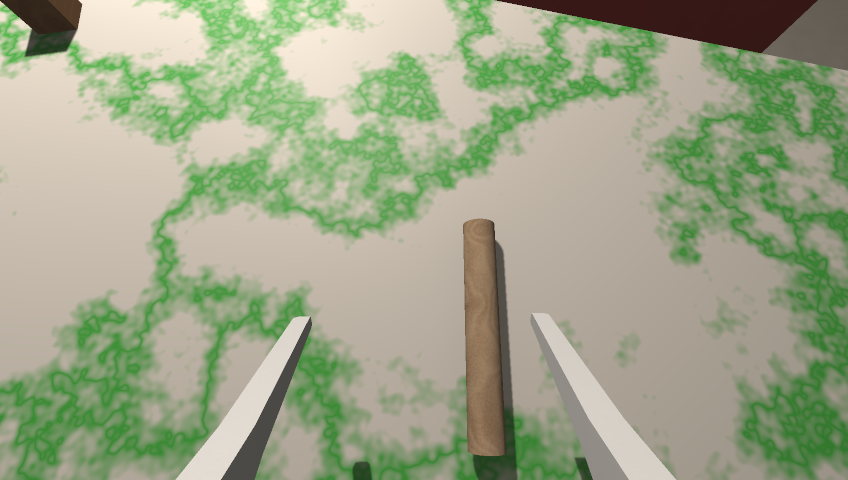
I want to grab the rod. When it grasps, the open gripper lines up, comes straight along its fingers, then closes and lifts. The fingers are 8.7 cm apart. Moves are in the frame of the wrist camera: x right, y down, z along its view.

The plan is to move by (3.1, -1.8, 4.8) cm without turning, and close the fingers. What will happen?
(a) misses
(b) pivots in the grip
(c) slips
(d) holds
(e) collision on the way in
d

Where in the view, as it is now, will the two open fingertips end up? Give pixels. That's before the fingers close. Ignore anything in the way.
(398, 265) and (562, 262)
